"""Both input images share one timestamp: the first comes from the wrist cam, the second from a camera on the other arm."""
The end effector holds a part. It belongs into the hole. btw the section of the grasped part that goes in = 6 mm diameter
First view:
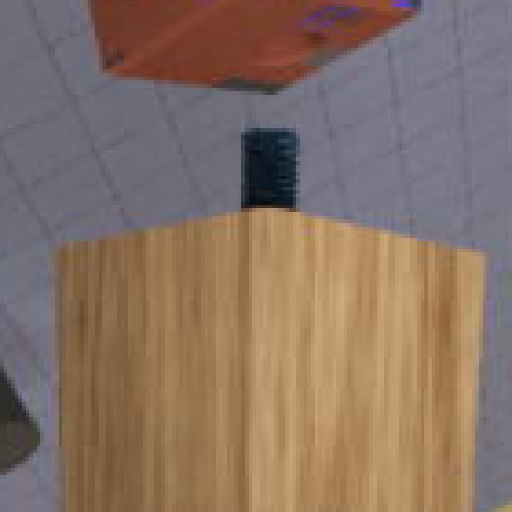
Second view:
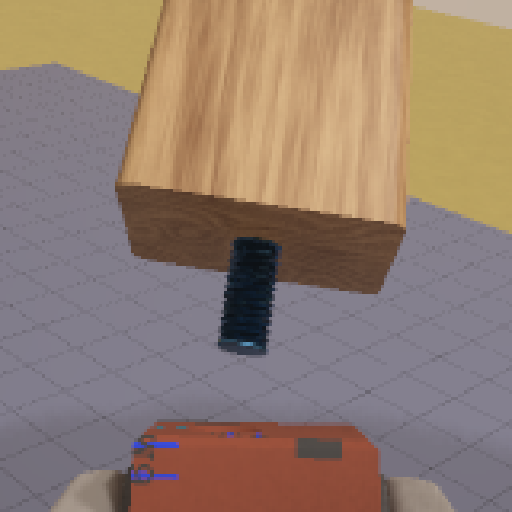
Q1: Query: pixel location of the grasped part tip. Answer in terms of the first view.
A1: (270, 134)
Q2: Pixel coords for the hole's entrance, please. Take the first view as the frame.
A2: (289, 49)
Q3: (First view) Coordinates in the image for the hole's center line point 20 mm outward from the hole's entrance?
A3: (335, 237)
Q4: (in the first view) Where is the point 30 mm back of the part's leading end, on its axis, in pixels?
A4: (265, 434)
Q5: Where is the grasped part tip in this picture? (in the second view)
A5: (241, 350)
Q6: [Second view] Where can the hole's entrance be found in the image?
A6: (224, 428)
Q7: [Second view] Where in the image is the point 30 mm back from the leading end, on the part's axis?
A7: (277, 100)
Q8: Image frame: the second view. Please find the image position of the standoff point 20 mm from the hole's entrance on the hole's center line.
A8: (227, 236)
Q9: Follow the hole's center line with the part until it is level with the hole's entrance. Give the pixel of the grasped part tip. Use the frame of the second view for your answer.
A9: (240, 426)
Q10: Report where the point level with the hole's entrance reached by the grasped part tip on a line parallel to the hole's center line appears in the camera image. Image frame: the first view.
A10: (253, 62)
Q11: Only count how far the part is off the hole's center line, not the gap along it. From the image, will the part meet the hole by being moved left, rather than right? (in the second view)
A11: Yes
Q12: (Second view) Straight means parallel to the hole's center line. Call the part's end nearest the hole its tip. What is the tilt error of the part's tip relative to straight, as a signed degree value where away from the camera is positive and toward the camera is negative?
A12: -11.6°
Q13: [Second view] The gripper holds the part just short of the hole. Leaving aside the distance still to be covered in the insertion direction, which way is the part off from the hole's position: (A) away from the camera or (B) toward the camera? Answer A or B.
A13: A
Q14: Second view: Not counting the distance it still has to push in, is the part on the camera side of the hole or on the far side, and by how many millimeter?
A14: On the far side, 3.5 mm.
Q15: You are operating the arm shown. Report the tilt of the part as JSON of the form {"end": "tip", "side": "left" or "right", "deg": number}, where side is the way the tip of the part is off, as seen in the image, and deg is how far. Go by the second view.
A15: {"end": "tip", "side": "left", "deg": 7.8}
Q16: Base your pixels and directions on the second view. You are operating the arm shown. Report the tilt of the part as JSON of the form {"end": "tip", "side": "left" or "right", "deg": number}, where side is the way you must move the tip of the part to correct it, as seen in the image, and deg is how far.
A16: {"end": "tip", "side": "right", "deg": 7.8}
